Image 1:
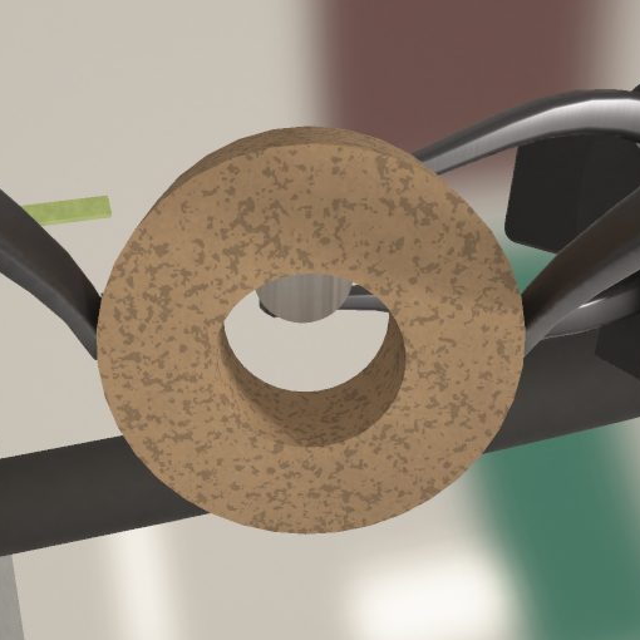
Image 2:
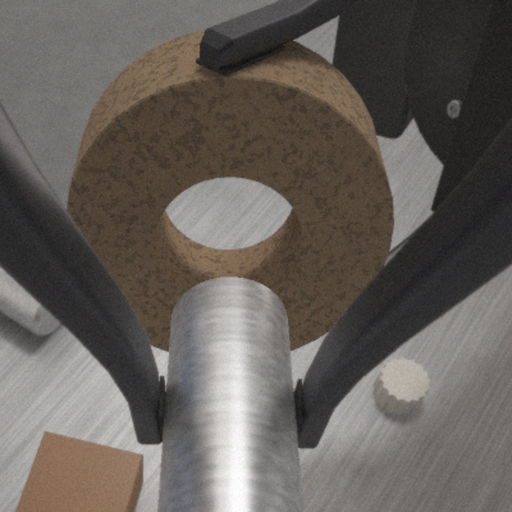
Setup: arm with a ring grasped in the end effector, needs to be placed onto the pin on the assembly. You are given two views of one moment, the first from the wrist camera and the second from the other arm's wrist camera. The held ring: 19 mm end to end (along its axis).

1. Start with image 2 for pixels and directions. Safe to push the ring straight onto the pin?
Yes. It's lined up and straight, so guide it straight on.
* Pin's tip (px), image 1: (302, 276)
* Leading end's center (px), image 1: (305, 318)
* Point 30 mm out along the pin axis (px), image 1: (307, 334)
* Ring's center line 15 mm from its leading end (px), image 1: (308, 354)
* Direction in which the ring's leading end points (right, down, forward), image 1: [0.02, -0.45, 0.89]
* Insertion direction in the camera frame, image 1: [0.02, -0.45, 0.89]
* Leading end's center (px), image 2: (228, 245)
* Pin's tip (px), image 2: (229, 324)
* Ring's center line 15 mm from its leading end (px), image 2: (228, 202)
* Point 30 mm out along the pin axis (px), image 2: (228, 224)
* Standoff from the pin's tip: 23.0 mm
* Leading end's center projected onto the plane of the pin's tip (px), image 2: (229, 324)
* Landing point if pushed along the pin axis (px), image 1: (302, 276)
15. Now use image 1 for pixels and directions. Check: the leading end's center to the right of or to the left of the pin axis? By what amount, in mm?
0.0 mm
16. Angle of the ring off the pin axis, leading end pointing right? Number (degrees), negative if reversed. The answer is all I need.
0
